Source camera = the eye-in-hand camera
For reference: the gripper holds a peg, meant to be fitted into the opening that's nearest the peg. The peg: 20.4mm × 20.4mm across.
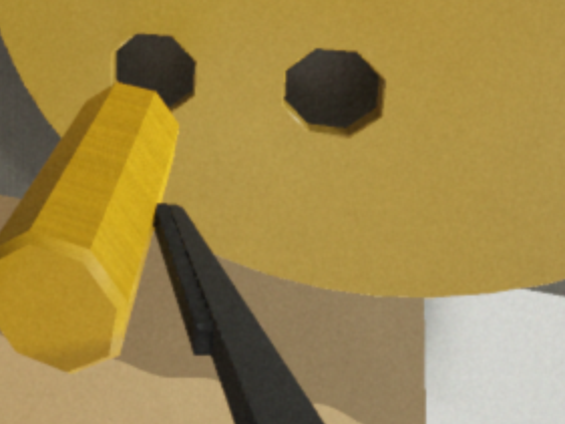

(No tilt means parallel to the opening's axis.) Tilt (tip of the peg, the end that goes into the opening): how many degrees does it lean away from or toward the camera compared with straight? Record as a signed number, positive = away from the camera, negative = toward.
-2°

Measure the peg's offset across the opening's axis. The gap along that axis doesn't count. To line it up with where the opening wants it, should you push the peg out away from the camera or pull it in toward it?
Pull in

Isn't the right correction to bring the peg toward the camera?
Yes
